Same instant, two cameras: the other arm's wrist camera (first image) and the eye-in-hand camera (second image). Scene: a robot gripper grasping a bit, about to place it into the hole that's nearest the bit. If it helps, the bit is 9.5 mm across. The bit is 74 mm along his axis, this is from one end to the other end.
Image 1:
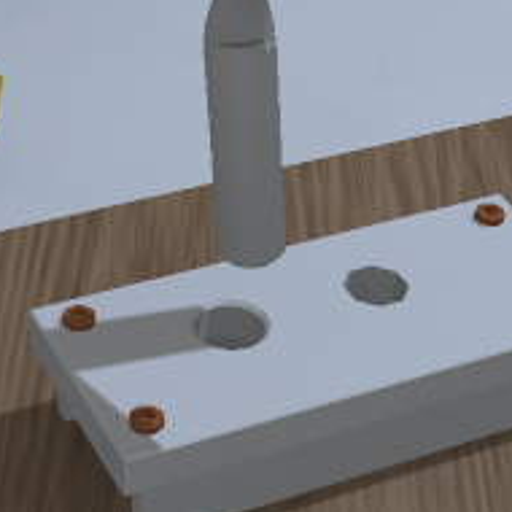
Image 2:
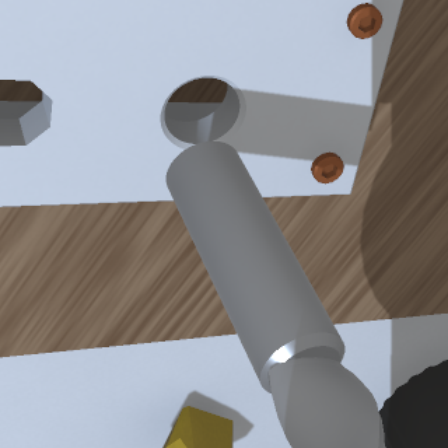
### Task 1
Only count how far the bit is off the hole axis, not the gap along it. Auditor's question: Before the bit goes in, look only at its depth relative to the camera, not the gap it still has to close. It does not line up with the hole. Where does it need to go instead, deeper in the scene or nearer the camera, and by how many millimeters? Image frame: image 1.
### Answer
Nearer the camera, 2.4 mm
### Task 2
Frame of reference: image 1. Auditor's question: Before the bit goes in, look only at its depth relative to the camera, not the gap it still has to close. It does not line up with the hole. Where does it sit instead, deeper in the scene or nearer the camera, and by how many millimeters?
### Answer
Deeper in the scene, 2.4 mm
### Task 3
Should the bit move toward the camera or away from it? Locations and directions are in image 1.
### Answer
toward
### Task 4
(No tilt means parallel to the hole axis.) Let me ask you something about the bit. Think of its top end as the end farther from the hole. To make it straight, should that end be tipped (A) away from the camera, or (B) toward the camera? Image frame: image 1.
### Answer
B
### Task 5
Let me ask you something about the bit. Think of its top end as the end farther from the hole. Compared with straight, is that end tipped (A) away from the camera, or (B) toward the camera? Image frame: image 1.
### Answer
A
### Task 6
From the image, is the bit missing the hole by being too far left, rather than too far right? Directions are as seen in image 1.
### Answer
No
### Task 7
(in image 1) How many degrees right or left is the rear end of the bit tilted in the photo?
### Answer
6° left.
